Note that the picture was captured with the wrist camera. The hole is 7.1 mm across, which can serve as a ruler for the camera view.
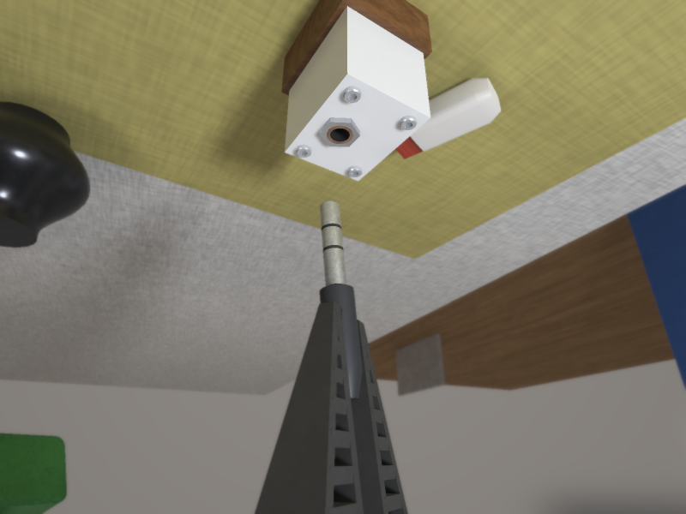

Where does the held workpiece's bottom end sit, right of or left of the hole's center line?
left
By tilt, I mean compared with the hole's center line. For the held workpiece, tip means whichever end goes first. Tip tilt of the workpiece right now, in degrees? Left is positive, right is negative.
+5.0°
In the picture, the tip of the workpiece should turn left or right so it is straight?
right
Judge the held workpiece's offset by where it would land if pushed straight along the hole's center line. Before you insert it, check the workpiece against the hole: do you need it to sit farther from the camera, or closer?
Farther
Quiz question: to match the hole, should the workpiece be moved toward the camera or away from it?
Away from it
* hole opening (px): (339, 135)
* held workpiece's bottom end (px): (329, 204)
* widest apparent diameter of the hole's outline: 20 px
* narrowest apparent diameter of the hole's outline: 13 px
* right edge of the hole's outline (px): (349, 135)
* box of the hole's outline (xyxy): [330, 128, 349, 141]
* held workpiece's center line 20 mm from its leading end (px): (334, 259)
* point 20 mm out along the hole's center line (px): (339, 180)
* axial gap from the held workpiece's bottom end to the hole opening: 30.5 mm
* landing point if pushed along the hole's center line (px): (330, 131)
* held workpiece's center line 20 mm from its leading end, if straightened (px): (328, 259)
